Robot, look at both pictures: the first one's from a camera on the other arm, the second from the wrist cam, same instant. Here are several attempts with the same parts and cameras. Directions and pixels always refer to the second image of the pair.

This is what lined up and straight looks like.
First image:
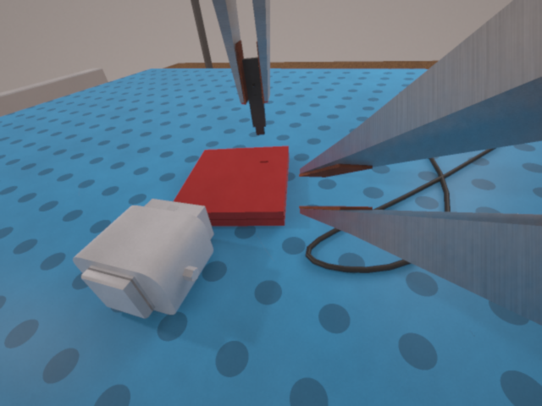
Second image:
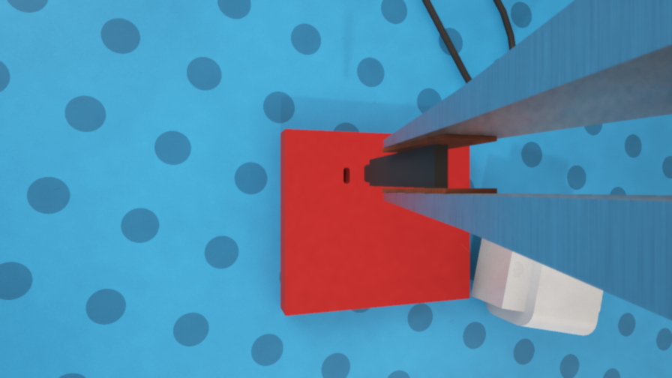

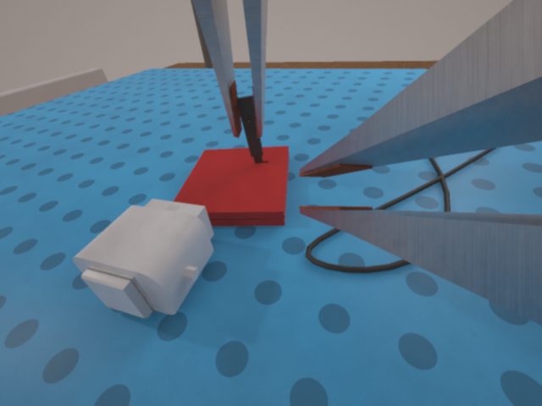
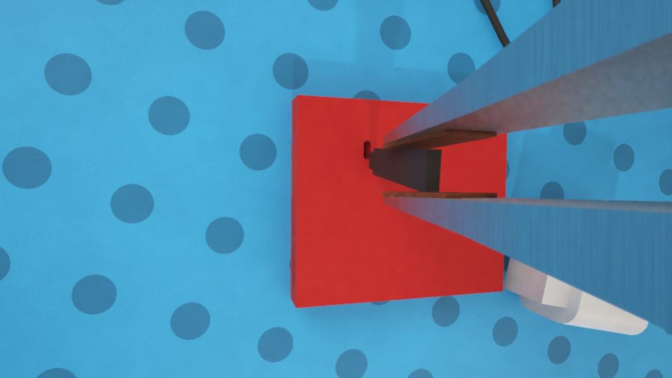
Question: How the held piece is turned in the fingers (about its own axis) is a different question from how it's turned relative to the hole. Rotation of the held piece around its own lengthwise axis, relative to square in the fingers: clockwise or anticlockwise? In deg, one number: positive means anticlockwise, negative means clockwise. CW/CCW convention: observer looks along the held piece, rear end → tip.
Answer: 0
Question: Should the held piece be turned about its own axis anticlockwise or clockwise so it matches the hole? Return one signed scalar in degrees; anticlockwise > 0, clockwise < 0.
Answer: 0
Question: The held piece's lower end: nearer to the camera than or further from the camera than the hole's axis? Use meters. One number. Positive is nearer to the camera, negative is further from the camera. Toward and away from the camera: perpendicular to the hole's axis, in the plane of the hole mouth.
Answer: -0.001
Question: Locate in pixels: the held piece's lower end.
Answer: (372, 160)
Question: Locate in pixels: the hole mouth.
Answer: (367, 150)
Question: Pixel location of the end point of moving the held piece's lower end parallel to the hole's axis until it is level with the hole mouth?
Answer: (371, 160)

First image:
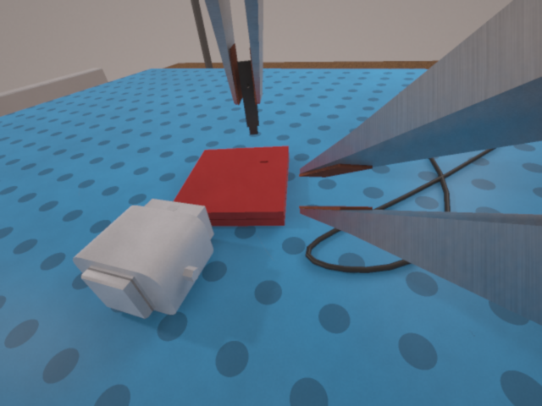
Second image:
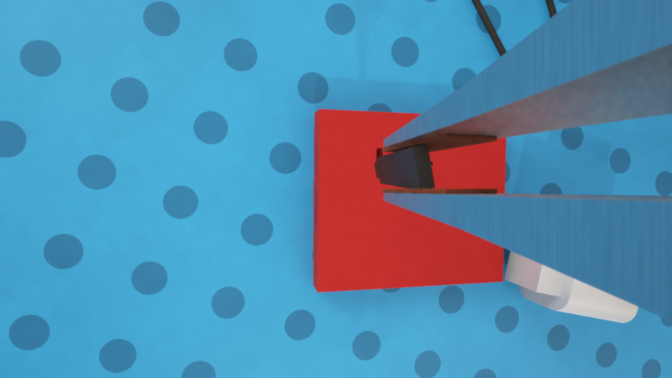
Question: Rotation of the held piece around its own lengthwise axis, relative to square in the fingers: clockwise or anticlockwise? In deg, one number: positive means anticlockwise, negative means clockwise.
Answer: +11
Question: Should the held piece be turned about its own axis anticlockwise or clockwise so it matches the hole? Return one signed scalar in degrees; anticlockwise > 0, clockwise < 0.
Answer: -11
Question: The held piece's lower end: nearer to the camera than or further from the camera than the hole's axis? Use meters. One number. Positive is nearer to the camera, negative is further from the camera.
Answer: +0.009
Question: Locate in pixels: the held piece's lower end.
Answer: (378, 170)
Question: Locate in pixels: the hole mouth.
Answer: (379, 155)
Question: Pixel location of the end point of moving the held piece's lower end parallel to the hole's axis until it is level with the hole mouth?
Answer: (362, 170)

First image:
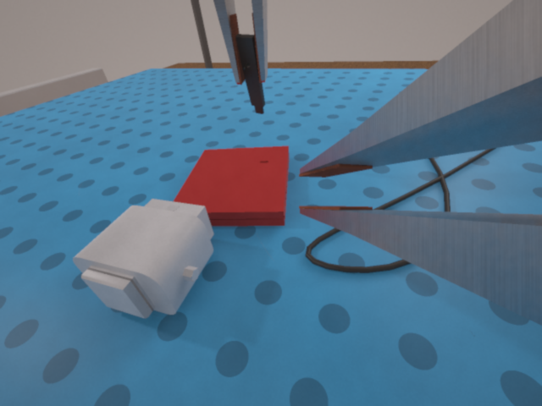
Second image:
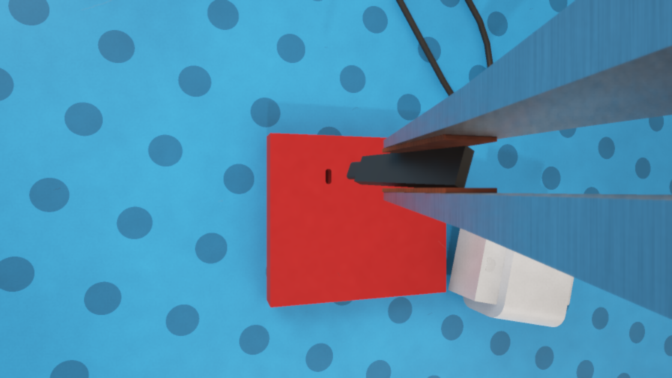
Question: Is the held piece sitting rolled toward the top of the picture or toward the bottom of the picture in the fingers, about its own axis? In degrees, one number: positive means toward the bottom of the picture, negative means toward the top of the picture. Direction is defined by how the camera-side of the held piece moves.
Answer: -21
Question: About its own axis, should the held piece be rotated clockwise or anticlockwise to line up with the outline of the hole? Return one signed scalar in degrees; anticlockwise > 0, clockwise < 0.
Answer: +21
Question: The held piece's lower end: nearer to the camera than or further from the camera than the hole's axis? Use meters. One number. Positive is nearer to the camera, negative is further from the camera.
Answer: +0.003
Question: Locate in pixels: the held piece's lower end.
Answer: (350, 170)
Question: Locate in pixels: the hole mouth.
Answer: (328, 176)
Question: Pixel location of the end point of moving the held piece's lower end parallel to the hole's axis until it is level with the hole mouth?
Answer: (322, 174)
